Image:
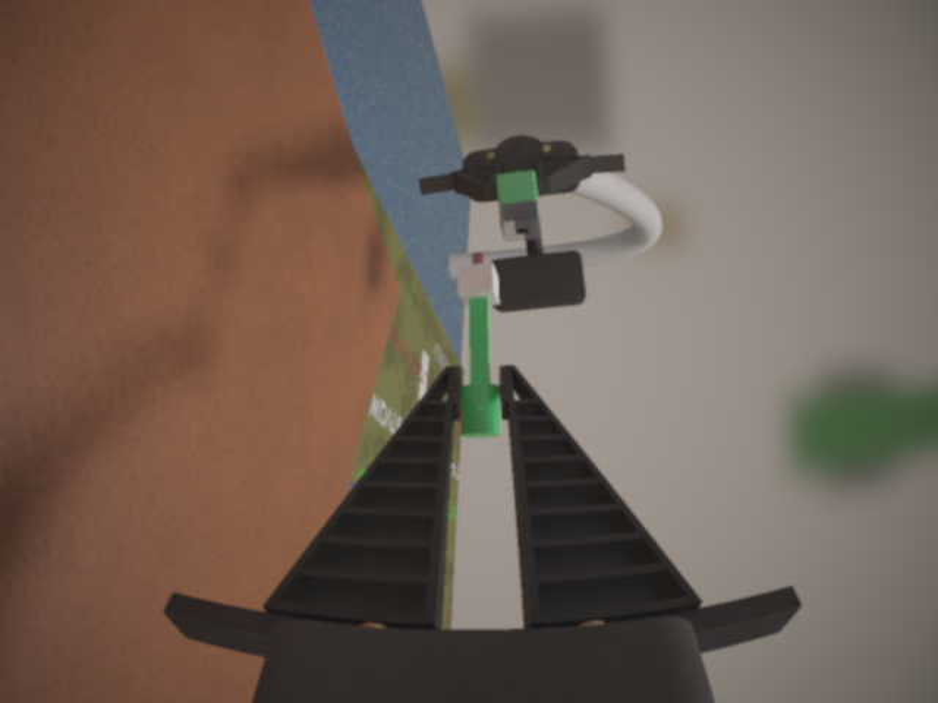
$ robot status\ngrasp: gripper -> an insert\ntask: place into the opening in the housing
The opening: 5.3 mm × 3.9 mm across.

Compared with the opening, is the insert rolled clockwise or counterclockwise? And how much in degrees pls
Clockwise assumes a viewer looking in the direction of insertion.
Unclear from this view: somewhere between 41° clockwise and 12° counterclockwise. A closer look or another angle would help.
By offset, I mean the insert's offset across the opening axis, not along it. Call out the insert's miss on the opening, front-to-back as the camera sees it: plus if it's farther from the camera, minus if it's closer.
+4.8 mm
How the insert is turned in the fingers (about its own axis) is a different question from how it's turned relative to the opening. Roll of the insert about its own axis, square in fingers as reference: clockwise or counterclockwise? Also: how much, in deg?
Hard to tell from this view: probably between 23° clockwise and 30° counterclockwise. I'd look again from closer, or from another side.
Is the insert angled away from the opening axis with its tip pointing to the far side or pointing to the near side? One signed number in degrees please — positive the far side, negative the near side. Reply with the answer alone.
2
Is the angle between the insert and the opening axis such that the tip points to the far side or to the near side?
Far side
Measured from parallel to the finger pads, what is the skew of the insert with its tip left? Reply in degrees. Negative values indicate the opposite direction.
0
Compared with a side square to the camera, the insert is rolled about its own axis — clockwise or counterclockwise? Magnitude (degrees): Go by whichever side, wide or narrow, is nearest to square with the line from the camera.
Can't tell exactly from this view: probably between 32° clockwise and 21° counterclockwise. I'd look again from closer, or from another side.
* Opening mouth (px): (522, 231)
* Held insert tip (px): (478, 253)
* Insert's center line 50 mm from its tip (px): (480, 381)
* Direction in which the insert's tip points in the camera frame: [-0.01, -0.94, 0.33]
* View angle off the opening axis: 58°
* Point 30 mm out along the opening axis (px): (528, 304)
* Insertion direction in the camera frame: [-0.03, -0.95, 0.30]
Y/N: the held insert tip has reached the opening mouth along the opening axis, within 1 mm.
No
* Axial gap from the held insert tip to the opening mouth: 0.0060 m
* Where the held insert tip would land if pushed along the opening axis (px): (477, 240)
